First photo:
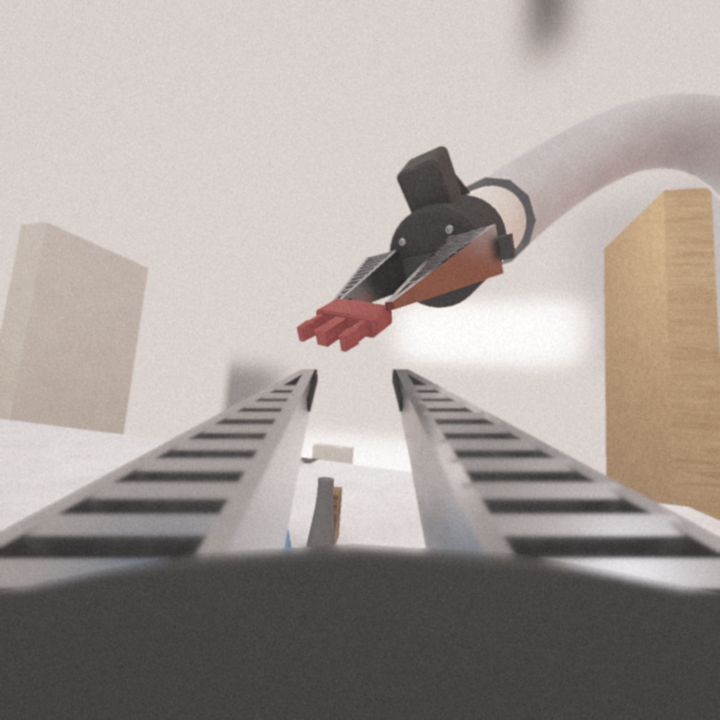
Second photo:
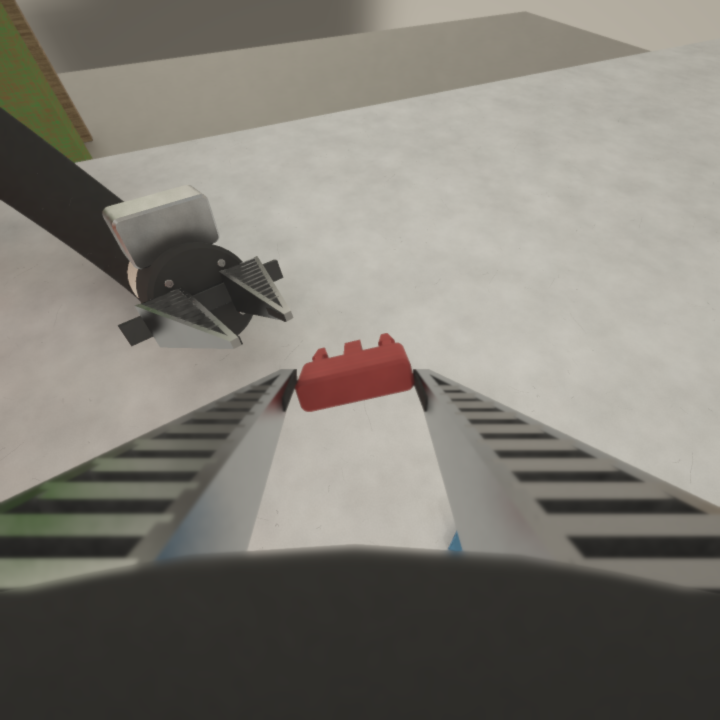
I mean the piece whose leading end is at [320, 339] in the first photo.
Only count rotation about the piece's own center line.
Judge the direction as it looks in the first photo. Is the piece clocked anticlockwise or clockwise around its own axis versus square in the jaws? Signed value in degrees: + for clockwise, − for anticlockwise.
14
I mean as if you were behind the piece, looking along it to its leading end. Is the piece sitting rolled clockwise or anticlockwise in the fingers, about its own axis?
anticlockwise
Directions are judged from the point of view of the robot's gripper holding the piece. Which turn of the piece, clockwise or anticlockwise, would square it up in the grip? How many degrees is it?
clockwise, 14°
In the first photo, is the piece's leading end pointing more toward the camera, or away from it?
toward
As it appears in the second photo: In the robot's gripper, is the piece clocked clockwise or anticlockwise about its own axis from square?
anticlockwise
